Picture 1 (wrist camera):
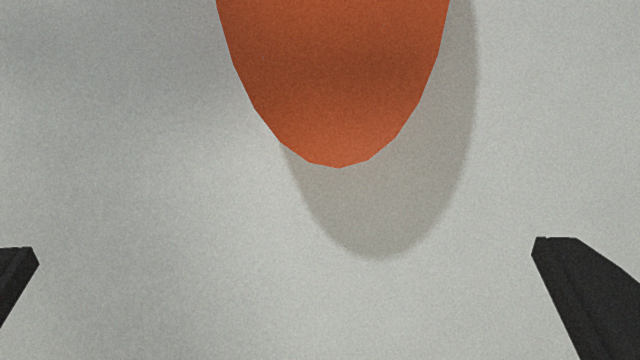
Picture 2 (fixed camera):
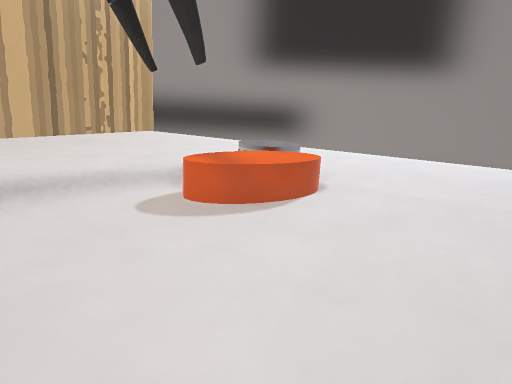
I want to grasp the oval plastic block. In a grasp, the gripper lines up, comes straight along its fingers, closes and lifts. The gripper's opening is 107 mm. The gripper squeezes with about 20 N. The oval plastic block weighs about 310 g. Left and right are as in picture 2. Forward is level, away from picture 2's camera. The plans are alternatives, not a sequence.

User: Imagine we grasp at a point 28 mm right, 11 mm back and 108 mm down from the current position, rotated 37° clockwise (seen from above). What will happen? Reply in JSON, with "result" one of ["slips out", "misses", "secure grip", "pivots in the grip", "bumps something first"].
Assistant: {"result": "bumps something first"}

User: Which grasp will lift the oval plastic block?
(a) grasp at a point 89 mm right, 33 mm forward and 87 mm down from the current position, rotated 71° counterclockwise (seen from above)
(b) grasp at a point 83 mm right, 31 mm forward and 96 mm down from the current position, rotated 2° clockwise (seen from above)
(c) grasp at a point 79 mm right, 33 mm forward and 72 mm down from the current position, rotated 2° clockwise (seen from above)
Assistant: (b)

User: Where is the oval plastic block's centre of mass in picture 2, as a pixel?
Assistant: (256, 174)

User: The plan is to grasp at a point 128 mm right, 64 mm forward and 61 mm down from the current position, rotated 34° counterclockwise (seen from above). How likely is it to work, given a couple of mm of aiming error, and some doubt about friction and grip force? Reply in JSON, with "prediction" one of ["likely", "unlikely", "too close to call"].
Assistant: {"prediction": "unlikely"}

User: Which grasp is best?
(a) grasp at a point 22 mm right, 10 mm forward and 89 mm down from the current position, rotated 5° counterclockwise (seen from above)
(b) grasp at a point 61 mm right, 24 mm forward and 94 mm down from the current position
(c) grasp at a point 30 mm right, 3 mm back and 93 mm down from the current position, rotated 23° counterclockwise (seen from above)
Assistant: (b)

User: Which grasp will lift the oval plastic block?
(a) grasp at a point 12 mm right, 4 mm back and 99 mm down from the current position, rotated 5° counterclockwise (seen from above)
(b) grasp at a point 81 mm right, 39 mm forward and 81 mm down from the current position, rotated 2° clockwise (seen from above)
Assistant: (b)
